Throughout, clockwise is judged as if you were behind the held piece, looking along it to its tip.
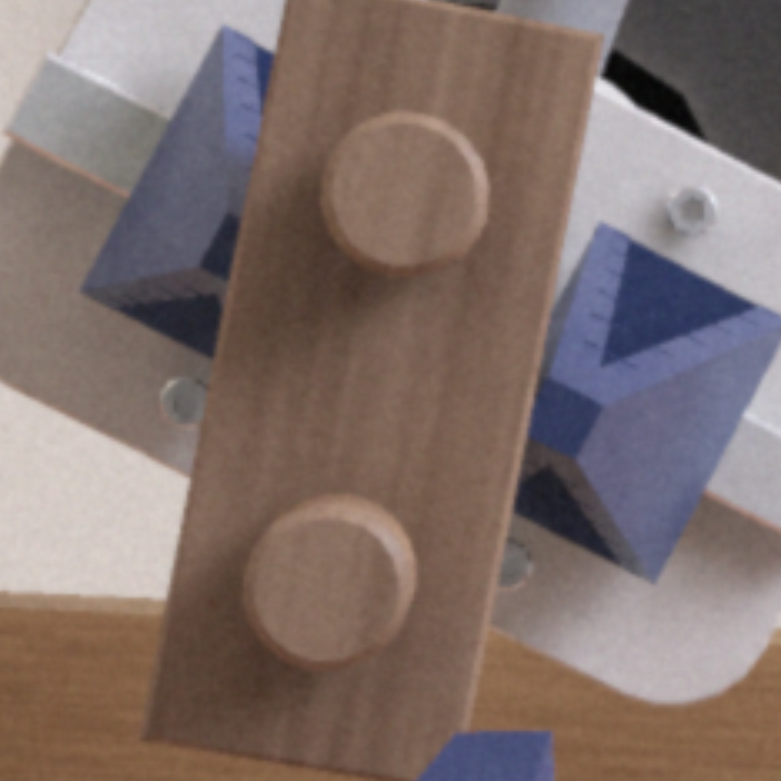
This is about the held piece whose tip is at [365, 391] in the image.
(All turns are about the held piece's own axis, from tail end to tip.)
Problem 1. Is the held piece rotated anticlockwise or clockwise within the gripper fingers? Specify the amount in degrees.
17° clockwise
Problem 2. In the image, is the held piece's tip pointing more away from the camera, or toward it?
toward
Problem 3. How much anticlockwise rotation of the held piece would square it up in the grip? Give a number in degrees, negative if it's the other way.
17
